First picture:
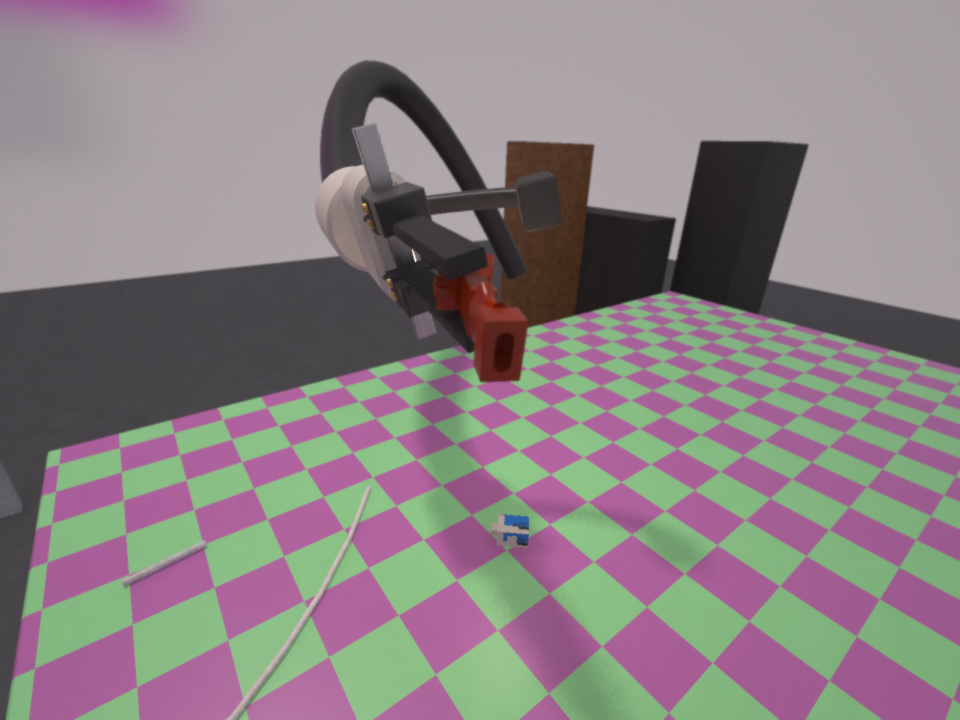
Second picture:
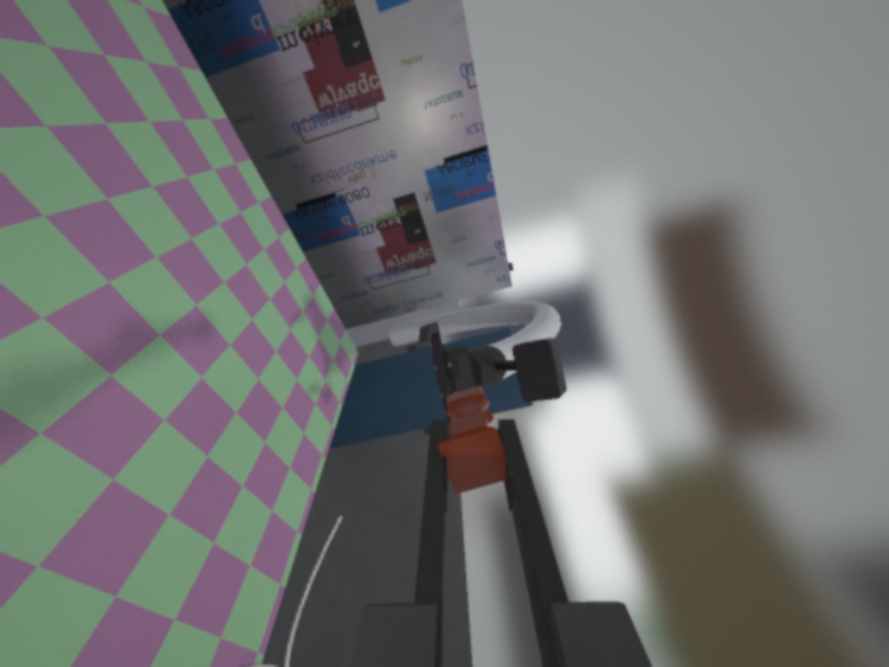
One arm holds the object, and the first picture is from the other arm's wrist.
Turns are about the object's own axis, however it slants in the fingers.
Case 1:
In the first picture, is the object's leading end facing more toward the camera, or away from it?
Toward

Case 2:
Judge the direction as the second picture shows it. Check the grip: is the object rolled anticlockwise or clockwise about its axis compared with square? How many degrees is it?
17° anticlockwise

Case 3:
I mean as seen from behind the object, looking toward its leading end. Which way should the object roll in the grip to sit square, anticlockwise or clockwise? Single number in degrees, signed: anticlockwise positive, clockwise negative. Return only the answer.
-17

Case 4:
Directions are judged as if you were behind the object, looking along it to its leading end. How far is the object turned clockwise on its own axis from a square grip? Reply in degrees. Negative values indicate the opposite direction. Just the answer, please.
-17
